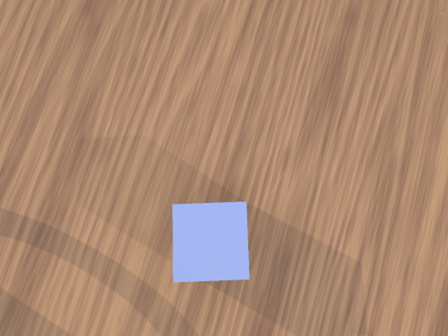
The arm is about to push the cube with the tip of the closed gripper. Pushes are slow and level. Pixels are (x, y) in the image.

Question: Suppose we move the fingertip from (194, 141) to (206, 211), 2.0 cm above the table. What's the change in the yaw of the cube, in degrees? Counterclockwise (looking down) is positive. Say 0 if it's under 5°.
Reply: 0
